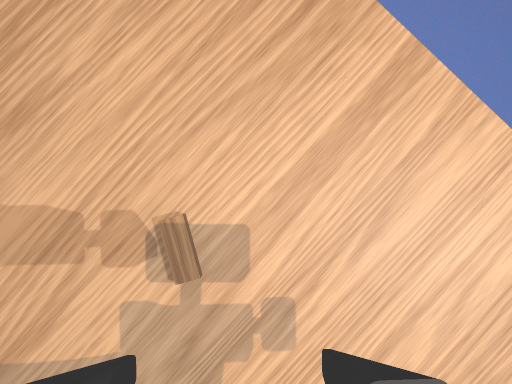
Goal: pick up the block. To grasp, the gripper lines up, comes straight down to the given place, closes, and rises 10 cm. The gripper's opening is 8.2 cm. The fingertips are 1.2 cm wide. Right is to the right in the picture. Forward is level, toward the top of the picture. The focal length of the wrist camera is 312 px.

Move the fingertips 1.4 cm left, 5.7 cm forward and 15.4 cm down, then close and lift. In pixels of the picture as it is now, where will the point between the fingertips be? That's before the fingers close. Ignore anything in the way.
[224, 213]

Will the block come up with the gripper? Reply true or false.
false
